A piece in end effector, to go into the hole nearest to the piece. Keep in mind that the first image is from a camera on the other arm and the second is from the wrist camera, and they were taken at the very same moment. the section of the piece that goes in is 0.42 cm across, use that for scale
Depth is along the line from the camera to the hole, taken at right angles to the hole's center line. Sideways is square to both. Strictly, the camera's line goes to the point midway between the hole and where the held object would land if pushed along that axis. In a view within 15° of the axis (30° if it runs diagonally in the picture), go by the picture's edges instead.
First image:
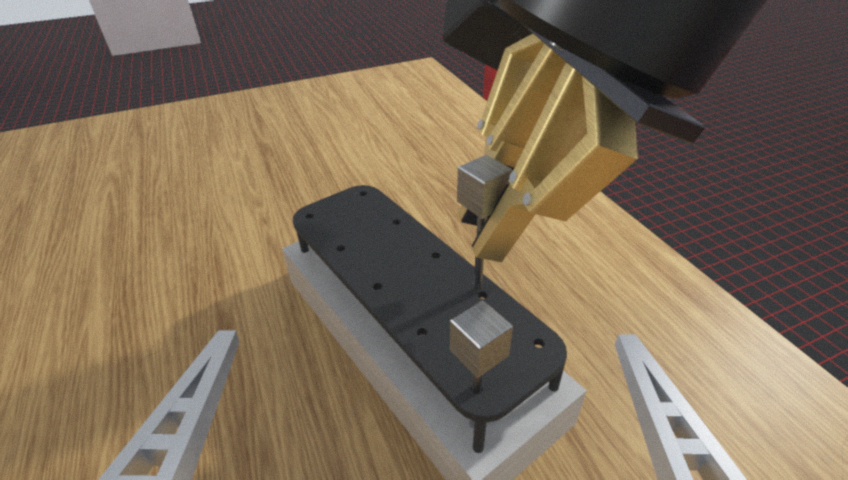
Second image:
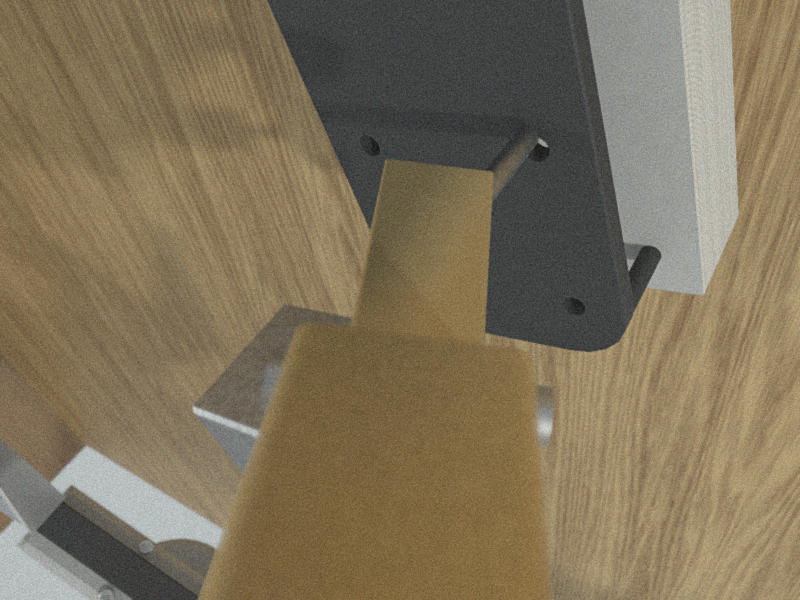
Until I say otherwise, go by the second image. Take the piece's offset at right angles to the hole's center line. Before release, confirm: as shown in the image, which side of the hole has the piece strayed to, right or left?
Left
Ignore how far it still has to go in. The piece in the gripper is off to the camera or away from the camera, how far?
To the camera, 3.0 mm.
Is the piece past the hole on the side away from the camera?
No
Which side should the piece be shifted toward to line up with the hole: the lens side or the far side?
the far side
